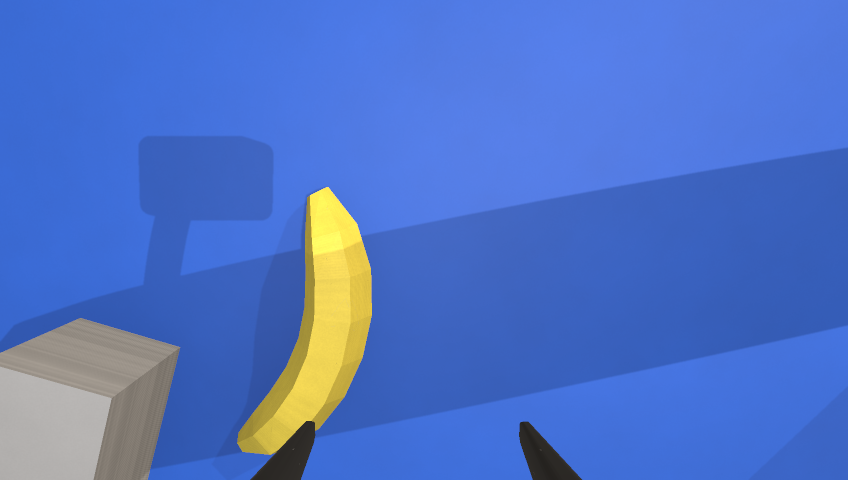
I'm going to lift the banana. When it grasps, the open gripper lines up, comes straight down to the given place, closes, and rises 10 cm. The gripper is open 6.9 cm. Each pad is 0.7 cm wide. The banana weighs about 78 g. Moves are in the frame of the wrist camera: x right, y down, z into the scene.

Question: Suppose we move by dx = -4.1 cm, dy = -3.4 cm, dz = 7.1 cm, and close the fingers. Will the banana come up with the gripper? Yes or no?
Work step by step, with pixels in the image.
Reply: Open fingertips: [270, 298] and [407, 299]
Their height above the table: 0.7 cm
Way in: clear.
The fingers overlap it by 2.2 cm from their tips.
Width at the pads: 3.2 cm
Once gripped, the pads press on it head-on.
Weight: about 78 g
Center of mass: [317, 342], 2.1 cm horizontally from the middle of where it's gripped
The pads can hold that.
Answer: Yes

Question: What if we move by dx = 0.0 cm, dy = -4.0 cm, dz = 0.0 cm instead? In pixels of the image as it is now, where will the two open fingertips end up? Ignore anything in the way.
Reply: [315, 310] and [519, 311]

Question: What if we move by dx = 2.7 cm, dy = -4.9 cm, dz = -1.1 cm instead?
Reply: [392, 288] and [612, 289]

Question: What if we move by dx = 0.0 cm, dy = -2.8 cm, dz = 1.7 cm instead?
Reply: [327, 335] and [508, 336]
